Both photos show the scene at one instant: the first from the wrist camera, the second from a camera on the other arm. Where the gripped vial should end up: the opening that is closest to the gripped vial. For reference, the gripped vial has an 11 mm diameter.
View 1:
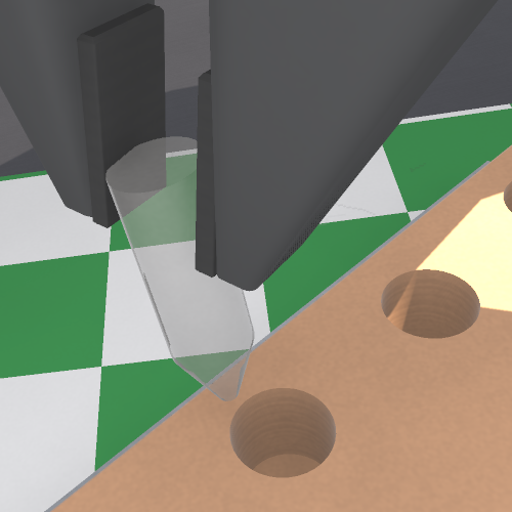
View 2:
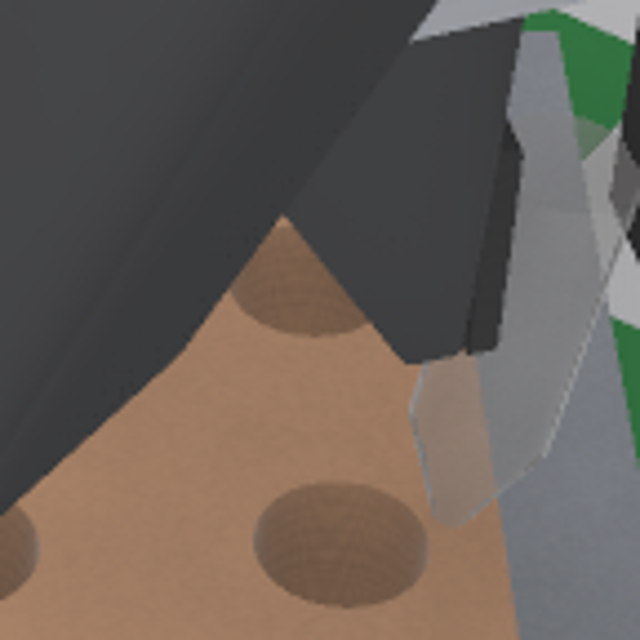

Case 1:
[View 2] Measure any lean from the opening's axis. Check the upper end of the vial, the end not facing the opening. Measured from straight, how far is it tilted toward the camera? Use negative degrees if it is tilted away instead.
-2°
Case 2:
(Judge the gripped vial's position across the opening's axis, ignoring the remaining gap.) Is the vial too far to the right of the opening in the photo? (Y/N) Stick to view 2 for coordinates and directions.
Y
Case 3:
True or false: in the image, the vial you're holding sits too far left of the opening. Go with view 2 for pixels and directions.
False
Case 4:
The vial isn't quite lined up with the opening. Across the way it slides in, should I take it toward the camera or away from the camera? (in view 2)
toward
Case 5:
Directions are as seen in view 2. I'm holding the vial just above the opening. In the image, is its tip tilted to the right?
No
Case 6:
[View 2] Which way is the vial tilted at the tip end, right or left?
Left
